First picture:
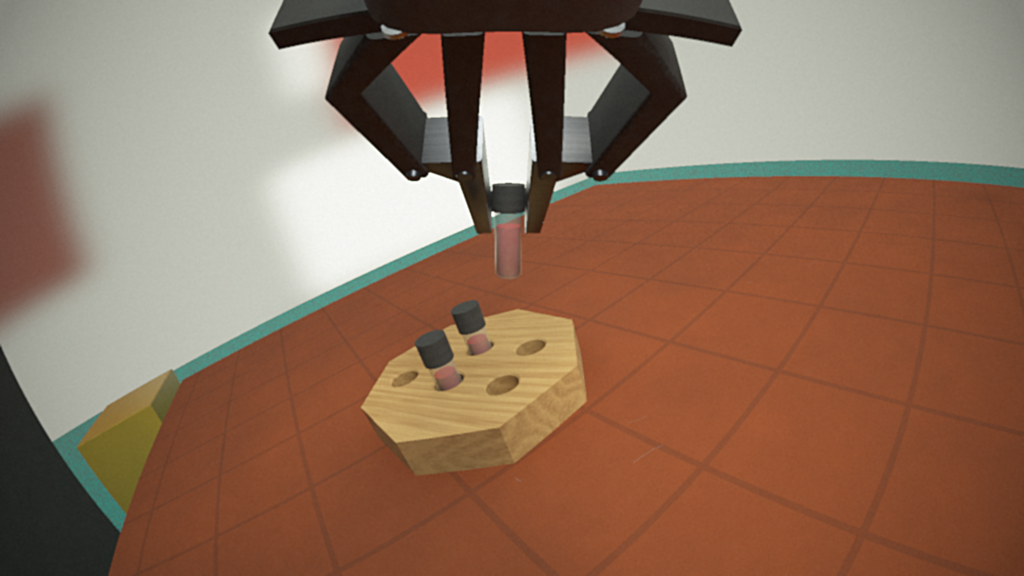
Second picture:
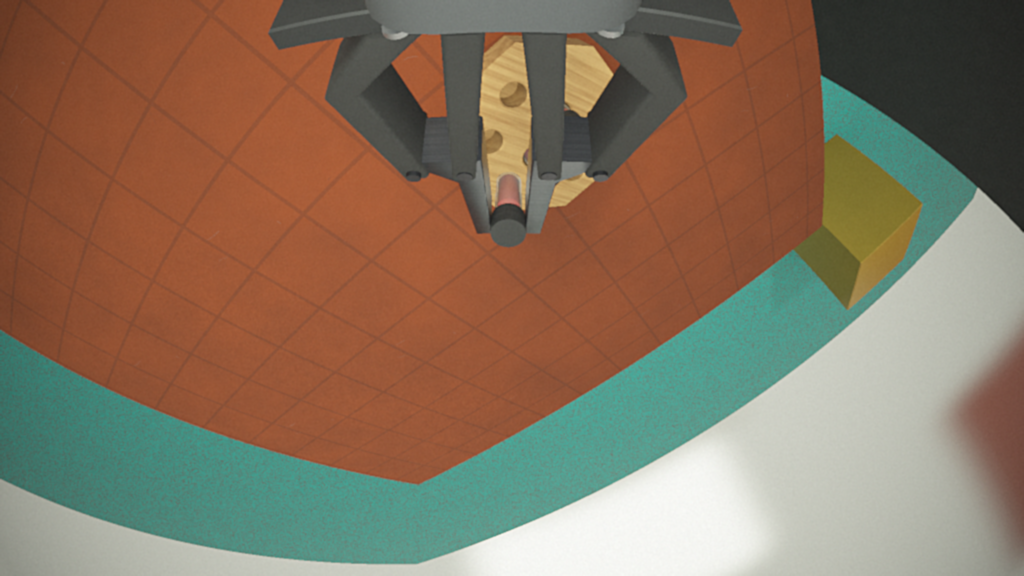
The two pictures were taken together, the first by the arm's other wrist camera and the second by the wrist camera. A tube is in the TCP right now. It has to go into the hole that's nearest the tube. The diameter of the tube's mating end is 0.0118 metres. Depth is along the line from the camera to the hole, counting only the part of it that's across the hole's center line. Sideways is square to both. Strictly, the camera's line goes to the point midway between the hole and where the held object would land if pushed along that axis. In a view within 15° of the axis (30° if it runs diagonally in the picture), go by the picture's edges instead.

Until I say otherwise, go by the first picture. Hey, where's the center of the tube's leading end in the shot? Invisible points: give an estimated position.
[508, 275]

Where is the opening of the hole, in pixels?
[530, 346]

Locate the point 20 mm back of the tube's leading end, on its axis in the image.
[508, 231]

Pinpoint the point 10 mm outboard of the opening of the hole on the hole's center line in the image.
[524, 327]

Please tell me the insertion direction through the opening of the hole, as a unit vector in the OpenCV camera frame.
[0.29, 0.90, 0.33]

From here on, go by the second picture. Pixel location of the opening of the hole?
[490, 142]

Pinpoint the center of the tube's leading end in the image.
[508, 181]

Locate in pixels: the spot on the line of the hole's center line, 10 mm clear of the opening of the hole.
[495, 150]

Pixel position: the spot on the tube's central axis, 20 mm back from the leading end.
[508, 205]

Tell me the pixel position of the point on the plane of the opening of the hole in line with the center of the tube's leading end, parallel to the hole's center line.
[490, 149]

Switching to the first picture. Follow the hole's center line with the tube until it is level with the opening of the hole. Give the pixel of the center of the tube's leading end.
[530, 341]

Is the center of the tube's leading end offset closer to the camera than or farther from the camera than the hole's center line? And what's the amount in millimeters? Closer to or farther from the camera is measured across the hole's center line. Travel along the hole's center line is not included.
4.4 mm farther

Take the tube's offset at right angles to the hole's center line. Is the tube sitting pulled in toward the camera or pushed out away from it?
Pushed out away from the camera, 4.4 mm.

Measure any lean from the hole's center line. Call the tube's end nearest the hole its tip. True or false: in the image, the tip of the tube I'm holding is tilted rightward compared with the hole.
False

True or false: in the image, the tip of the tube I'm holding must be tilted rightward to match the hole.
True

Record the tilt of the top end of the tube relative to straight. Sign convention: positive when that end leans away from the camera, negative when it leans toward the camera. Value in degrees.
-2.6°

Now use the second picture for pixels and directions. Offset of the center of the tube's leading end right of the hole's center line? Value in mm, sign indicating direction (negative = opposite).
-2.0

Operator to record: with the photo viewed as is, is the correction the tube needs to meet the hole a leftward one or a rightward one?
Rightward
